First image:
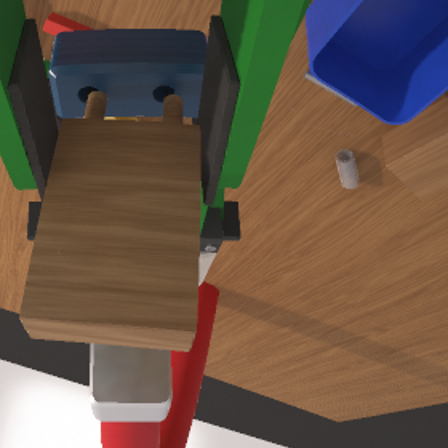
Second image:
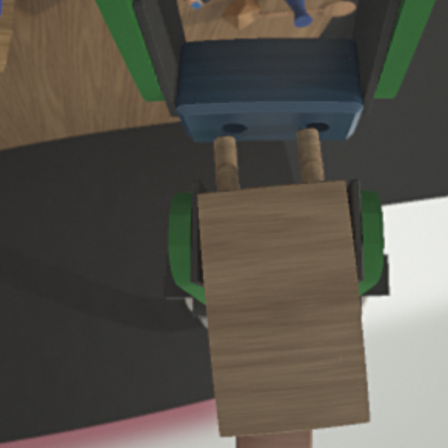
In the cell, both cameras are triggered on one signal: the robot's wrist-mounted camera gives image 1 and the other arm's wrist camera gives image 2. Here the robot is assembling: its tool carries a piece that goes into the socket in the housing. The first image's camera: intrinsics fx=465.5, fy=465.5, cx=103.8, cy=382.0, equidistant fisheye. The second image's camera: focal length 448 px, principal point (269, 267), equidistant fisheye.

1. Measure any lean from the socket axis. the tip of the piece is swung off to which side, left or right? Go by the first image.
right
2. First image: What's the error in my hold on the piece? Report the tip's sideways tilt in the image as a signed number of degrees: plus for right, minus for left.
5°
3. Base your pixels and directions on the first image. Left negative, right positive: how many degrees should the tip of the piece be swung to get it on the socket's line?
-5°
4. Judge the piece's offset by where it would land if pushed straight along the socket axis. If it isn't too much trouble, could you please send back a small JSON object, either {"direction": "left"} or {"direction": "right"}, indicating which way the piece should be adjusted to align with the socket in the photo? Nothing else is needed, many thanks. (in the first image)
{"direction": "left"}
